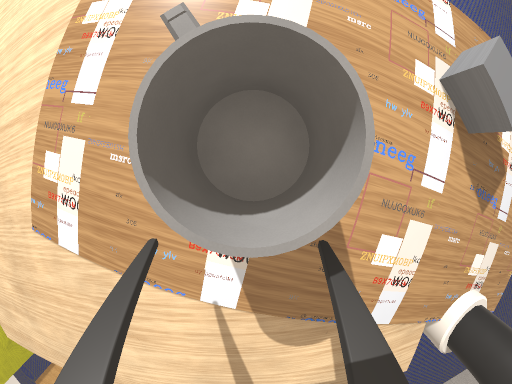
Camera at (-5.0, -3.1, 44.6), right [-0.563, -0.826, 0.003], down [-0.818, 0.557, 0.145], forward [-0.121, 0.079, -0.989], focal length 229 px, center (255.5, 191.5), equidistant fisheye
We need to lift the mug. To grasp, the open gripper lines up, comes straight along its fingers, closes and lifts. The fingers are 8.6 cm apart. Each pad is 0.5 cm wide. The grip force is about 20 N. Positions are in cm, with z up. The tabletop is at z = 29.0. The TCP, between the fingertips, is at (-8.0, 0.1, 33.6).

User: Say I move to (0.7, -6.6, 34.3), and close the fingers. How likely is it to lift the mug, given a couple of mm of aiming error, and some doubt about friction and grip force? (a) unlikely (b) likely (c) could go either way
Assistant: b
